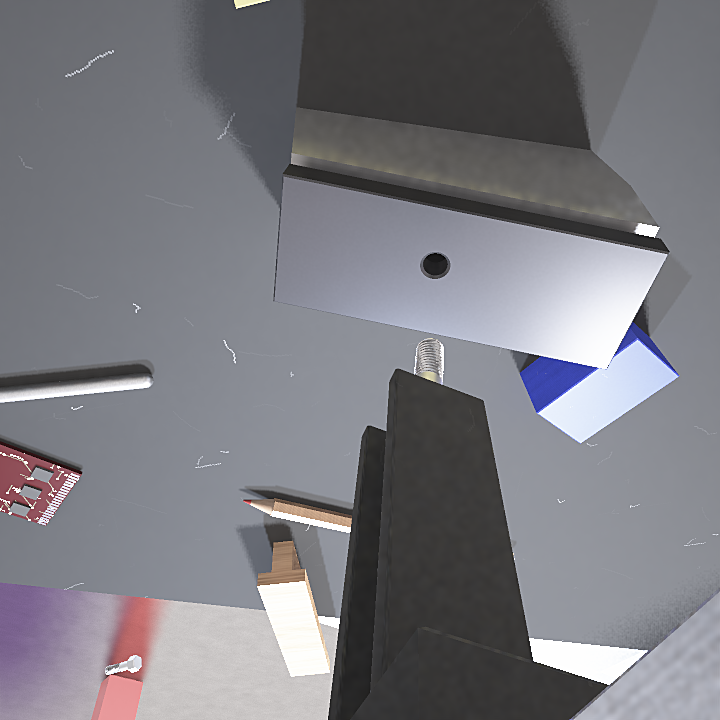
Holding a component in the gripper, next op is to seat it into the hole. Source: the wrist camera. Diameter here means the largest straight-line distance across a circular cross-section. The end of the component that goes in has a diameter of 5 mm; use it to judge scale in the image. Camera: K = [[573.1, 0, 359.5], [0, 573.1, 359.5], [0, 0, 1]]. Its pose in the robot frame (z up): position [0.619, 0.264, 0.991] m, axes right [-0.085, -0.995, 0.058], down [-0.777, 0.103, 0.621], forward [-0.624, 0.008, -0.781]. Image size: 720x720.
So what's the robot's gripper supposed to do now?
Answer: It's lined up and straight, so slide it straight in.
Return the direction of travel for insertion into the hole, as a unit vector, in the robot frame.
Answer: [-0.05, -0.19, -0.98]
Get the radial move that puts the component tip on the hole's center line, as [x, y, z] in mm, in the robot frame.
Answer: [0.0, 0.0, 0.0]
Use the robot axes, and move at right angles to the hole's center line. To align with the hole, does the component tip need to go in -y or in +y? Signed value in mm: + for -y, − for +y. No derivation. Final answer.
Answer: 0.0
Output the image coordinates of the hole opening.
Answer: (435, 265)
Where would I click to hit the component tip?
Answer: (430, 348)
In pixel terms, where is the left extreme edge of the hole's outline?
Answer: (422, 265)
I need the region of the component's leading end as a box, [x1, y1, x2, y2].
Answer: [417, 337, 443, 359]
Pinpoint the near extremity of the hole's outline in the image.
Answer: (435, 254)
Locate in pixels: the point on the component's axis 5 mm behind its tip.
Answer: (429, 365)
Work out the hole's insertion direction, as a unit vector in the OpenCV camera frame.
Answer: [0.13, -0.59, 0.79]
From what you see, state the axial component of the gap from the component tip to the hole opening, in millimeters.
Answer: 32.4 mm
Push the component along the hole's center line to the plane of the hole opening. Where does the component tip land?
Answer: (435, 265)
